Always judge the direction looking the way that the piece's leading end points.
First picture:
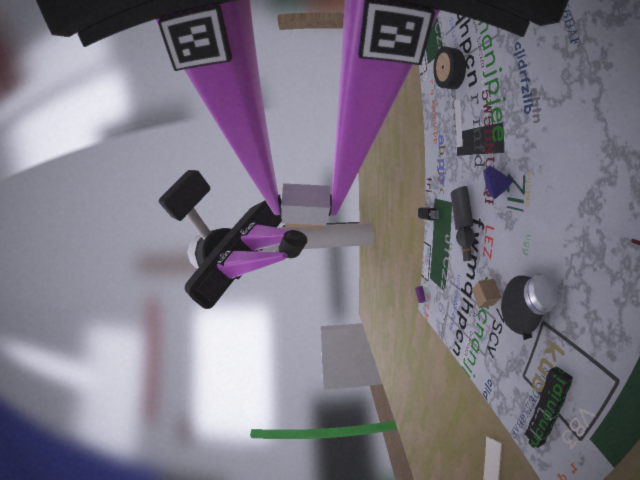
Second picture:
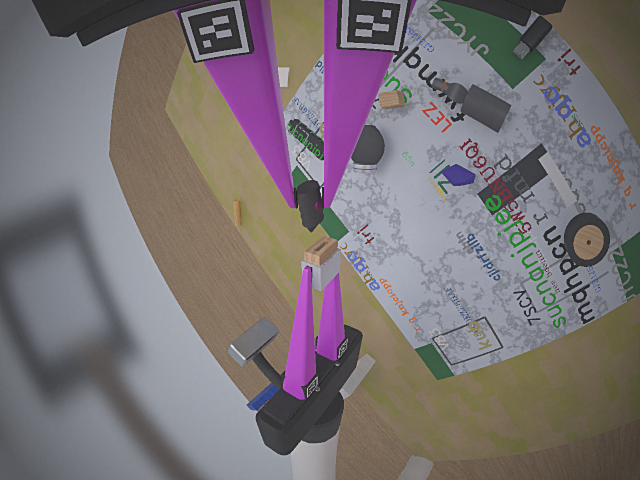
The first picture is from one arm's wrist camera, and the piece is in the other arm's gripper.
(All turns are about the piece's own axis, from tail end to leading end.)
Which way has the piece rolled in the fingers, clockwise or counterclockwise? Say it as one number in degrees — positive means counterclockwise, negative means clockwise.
-28
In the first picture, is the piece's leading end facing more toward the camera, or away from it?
Toward
